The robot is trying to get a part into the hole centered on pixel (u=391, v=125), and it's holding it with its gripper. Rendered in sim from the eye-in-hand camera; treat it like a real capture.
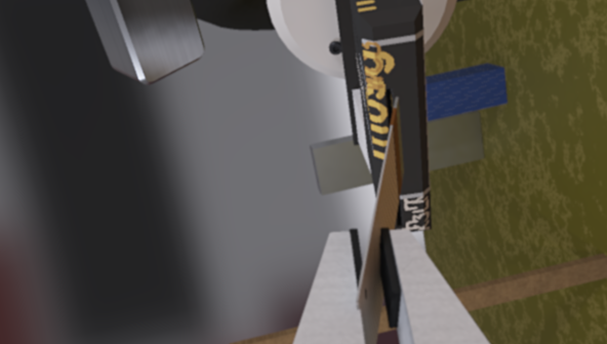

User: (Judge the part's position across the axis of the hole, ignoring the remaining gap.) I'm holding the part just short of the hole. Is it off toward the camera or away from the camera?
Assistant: It's off toward the camera.
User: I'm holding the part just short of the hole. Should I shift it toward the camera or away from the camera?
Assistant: I should shift it away from the camera.
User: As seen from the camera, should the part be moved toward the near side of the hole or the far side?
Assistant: far
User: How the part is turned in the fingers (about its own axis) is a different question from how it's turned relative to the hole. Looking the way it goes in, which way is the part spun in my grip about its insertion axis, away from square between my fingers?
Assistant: Counterclockwise
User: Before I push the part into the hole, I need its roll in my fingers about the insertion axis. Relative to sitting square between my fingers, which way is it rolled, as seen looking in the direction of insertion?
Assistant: Counterclockwise
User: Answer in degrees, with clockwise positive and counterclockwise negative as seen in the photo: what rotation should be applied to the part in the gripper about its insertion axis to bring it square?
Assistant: +8.0°
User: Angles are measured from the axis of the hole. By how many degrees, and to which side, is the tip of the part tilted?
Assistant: 13.5° to the right
